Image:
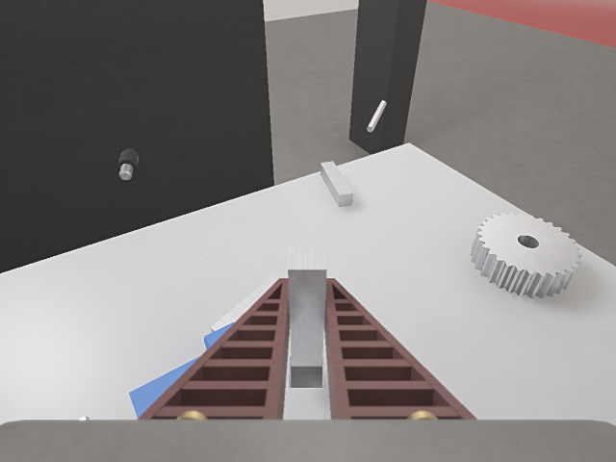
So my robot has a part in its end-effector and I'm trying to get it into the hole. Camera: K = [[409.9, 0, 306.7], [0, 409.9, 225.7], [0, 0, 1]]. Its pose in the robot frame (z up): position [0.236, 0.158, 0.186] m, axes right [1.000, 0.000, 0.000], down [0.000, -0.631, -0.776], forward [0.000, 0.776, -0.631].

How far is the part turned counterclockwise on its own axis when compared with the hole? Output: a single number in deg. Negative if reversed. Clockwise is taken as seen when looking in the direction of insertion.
0

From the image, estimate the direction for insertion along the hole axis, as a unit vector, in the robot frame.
[0.00, 0.00, -1.00]

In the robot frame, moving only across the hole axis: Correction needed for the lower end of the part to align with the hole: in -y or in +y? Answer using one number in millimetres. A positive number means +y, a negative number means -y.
-1

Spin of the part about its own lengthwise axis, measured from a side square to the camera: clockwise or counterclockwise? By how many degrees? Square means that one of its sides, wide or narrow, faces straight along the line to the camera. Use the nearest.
0°

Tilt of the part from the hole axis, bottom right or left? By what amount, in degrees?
0°

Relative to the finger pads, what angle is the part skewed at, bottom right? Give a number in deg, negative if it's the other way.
0

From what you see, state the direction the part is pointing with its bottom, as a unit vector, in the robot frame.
[0.00, 0.00, -1.00]

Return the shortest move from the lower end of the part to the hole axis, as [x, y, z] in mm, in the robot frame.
[0.1, -0.6, 0.0]

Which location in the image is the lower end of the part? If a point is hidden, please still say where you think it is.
x=306, y=352

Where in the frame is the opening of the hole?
x=307, y=371

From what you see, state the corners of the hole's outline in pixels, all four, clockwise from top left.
x=291, y=357, x=322, y=357, x=323, y=387, x=290, y=387

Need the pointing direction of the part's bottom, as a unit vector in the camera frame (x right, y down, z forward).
[0.00, 0.78, 0.63]

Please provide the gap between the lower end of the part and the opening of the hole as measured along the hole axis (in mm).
12

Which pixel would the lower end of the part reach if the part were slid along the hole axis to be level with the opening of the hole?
x=306, y=370

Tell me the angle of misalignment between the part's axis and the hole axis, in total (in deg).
0
